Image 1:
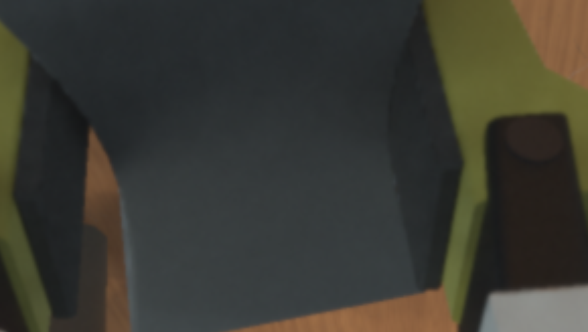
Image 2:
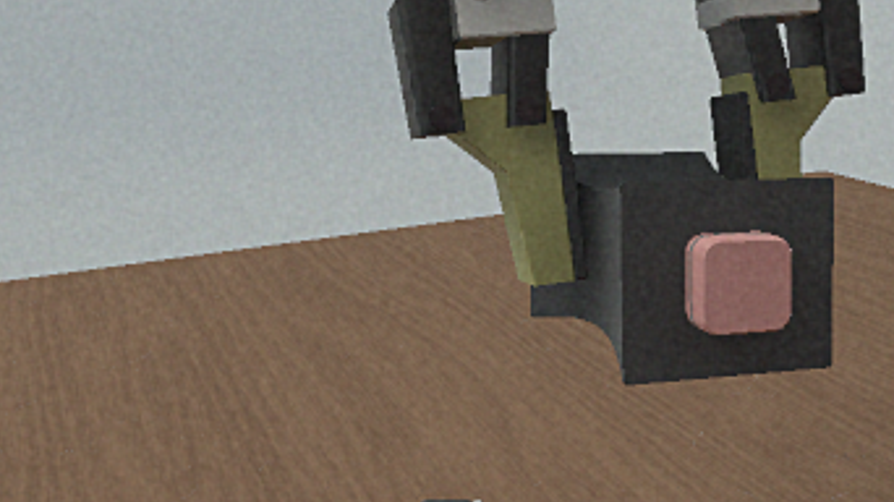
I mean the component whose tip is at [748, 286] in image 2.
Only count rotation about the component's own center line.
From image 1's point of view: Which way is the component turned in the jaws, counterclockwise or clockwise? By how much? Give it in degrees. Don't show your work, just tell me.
counterclockwise, 5.5°

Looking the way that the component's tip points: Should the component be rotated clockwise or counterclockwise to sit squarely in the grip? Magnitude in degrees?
clockwise, 5.5°

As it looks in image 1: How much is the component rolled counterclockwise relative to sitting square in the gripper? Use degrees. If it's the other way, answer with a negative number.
5.5
